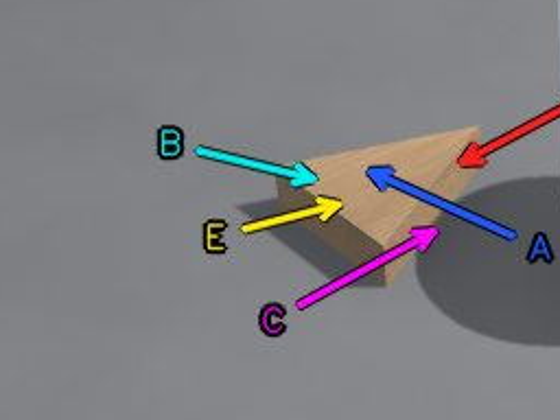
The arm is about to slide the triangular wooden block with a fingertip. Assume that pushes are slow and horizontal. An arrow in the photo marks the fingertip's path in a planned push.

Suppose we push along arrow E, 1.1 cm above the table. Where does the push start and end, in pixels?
From (244, 228) to (338, 204)

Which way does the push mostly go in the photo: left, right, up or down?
right

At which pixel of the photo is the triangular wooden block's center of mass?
(381, 198)

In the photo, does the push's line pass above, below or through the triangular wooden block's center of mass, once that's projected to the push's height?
Through it

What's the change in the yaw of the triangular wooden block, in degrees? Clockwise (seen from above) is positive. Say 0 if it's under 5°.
0
